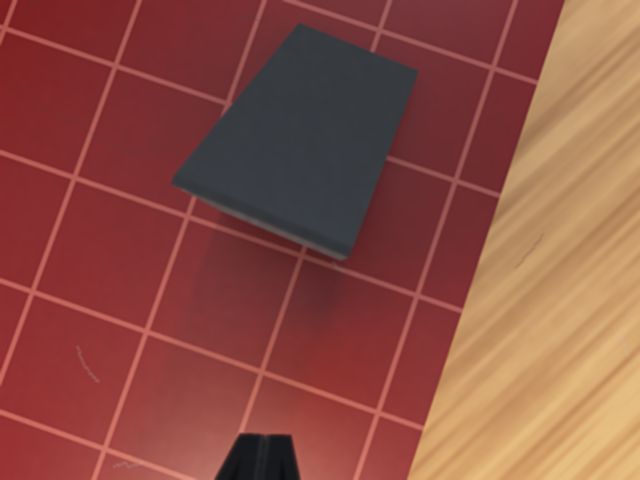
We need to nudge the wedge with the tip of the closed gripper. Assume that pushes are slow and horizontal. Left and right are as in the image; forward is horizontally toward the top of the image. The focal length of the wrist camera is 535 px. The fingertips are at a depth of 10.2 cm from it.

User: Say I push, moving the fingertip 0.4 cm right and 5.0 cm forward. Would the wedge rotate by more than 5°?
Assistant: No

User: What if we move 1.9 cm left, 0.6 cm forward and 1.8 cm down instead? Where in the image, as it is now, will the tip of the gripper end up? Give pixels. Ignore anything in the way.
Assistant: (192, 407)
